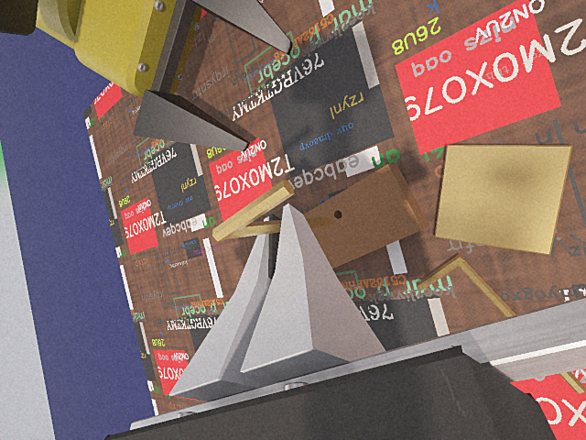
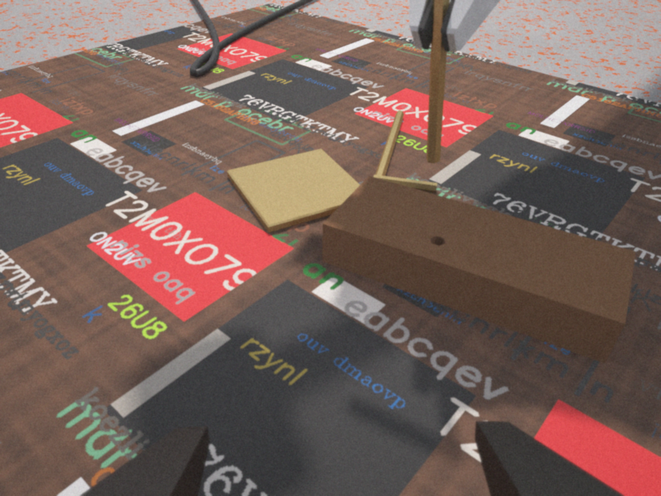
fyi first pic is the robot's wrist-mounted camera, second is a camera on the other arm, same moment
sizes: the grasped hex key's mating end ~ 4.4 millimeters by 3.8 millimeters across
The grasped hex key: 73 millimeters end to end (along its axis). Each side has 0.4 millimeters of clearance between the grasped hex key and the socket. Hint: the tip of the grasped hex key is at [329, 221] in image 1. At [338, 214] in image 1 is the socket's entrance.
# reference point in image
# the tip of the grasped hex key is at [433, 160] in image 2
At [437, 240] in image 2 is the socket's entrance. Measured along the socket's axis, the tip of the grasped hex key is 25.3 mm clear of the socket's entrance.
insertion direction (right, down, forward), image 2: [-0.02, 0.79, 0.62]
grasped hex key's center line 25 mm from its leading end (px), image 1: [303, 223]
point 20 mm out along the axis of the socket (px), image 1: [320, 218]
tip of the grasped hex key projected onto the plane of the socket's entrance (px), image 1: [350, 215]
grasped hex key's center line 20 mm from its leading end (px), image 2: [436, 96]
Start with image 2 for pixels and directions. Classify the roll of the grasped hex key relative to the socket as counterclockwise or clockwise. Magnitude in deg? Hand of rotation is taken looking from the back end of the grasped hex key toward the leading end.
Can't tell exactly from this view: somewhere between 2° clockwise and 27° counterclockwise. A closer look or another angle would help.
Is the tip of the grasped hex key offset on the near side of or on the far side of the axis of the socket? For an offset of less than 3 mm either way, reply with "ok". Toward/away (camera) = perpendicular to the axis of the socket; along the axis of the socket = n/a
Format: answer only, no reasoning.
far side
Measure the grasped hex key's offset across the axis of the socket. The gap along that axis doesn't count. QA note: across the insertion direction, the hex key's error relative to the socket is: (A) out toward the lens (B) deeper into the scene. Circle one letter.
B
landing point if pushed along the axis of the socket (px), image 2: [422, 228]
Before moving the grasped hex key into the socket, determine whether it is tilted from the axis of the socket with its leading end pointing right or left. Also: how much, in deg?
5° right
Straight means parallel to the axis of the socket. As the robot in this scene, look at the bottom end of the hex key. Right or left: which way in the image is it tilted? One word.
right
